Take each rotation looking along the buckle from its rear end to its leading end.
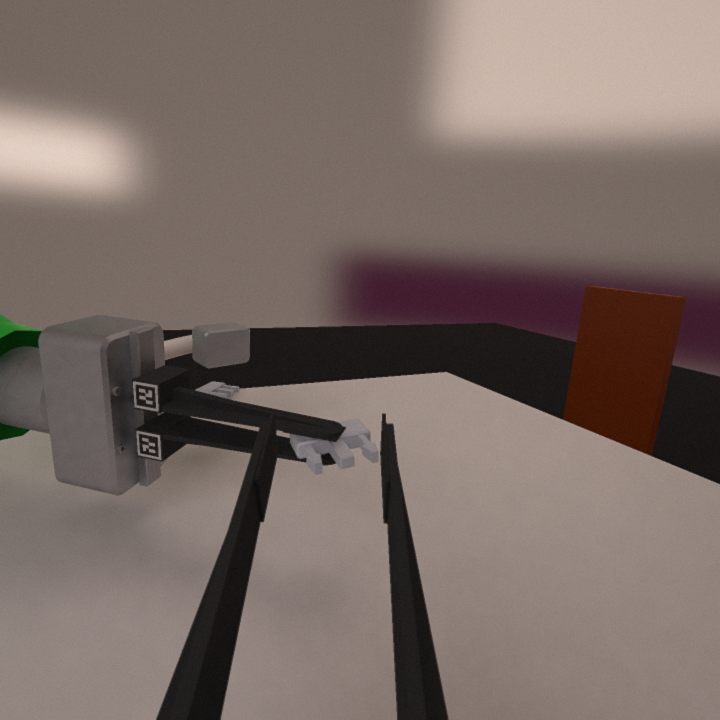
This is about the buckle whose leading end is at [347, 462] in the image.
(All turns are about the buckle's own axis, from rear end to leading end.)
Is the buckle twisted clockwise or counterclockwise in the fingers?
clockwise
